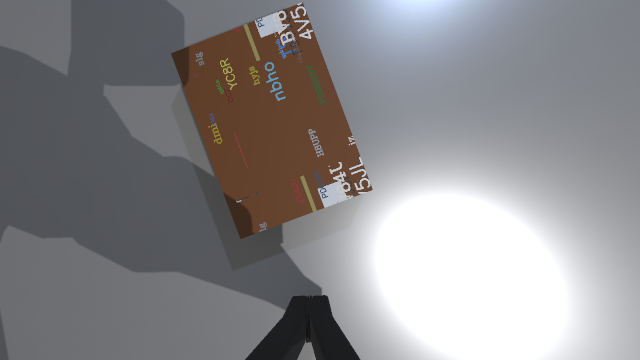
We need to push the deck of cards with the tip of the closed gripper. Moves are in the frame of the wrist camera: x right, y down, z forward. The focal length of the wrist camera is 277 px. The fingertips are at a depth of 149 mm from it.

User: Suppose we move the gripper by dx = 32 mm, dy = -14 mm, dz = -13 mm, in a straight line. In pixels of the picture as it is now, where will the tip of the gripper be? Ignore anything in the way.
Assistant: (374, 293)

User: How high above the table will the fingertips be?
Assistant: 19 mm

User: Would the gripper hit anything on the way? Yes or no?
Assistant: No
